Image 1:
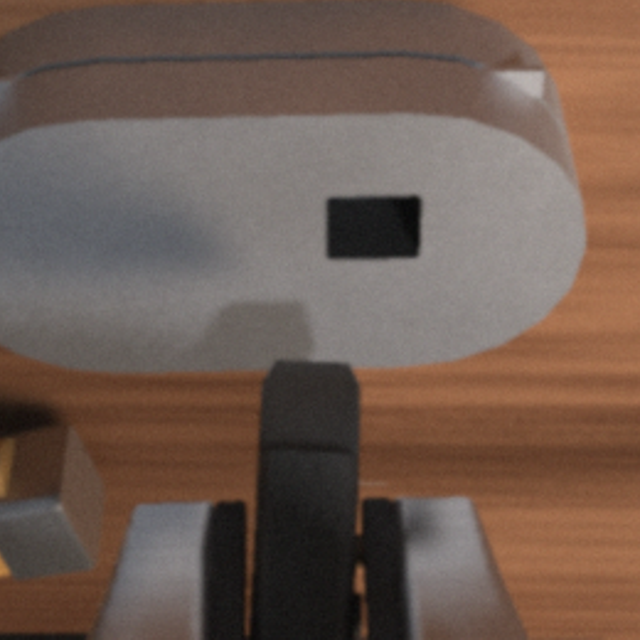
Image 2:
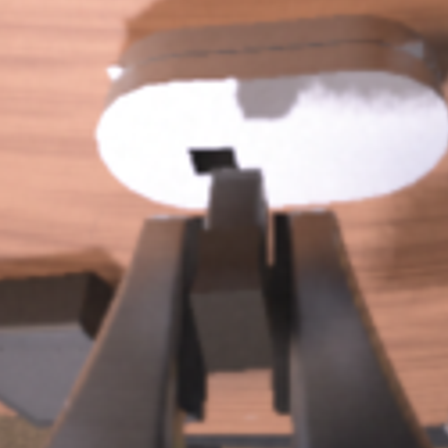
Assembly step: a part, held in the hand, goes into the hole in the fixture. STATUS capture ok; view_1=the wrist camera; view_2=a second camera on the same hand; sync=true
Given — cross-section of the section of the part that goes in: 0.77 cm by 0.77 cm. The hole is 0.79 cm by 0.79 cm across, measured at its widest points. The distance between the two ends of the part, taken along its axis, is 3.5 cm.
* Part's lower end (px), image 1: (312, 371)
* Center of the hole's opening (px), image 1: (373, 228)
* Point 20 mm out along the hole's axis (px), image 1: (389, 455)
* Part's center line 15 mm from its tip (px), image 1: (304, 586)
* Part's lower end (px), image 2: (239, 184)
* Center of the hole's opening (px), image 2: (213, 161)
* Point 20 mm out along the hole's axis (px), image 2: (205, 261)
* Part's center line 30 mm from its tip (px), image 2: (234, 308)
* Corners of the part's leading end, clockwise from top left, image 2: (217, 169), (257, 166), (262, 197), (222, 201)
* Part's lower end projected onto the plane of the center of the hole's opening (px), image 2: (242, 138)
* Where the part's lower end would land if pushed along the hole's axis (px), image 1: (310, 272)
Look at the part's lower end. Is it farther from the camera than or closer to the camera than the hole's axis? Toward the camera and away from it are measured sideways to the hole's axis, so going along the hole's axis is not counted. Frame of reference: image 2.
Closer
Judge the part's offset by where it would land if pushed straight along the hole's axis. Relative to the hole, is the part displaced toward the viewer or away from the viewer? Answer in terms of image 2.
Toward the viewer
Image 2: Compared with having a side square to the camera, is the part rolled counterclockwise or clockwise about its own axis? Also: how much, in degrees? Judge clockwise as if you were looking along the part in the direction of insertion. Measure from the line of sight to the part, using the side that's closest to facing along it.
Hard to tell from this view: probably between 1° counterclockwise and 30° counterclockwise. I'd look again from closer, or from another side.
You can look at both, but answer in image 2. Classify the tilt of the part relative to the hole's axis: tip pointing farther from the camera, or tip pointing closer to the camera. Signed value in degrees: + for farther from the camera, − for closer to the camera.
+21
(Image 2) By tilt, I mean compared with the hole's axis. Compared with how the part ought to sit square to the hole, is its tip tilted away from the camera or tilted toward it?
Away from the camera
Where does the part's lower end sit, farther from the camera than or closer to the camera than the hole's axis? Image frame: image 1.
Farther
